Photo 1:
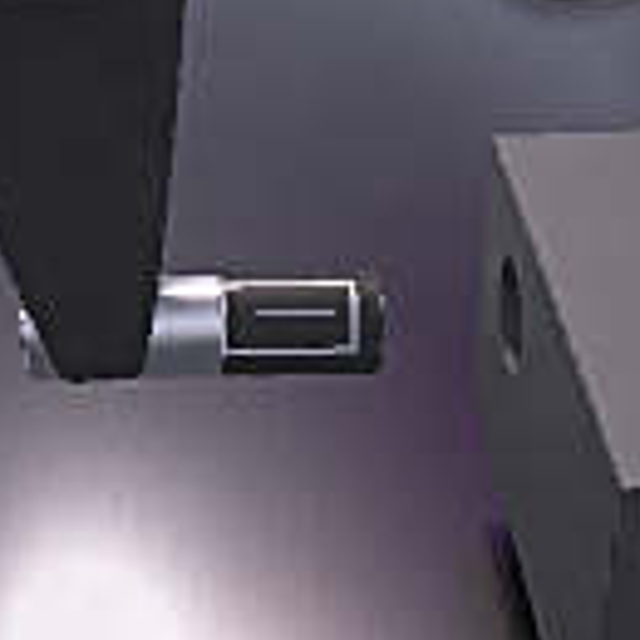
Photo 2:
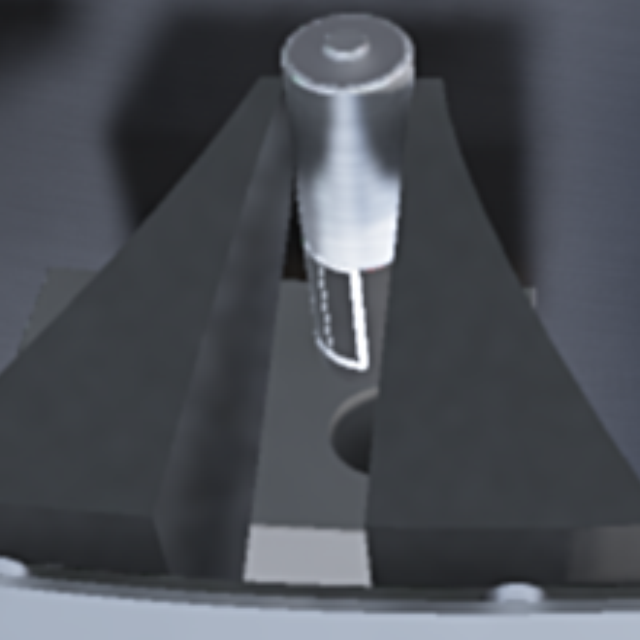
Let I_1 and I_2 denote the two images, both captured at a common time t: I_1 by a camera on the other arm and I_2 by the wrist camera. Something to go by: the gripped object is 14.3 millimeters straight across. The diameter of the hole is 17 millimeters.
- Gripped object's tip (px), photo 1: [378, 323]
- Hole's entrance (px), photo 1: [510, 315]
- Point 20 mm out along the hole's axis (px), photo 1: [374, 321]
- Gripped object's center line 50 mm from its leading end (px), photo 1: [28, 330]
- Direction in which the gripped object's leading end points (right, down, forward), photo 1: [1.00, -0.02, 0.08]
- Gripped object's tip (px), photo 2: [371, 345]
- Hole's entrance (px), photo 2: [387, 430]
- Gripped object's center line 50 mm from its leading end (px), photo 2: [346, 50]
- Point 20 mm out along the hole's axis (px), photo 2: [380, 339]
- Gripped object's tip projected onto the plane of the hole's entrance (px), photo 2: [379, 433]
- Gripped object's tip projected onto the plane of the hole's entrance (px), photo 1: [512, 316]

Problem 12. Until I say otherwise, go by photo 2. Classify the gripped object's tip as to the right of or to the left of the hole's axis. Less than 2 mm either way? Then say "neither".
neither

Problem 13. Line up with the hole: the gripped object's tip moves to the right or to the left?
Right

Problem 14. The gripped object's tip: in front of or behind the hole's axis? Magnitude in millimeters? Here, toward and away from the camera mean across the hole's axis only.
In front, 0.4 mm

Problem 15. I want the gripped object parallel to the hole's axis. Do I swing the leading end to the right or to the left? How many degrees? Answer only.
Left, 0.2°

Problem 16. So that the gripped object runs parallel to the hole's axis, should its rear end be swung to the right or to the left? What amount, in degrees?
Right, 0.2°

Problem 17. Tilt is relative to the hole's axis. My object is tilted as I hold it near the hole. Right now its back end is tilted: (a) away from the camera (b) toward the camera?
b
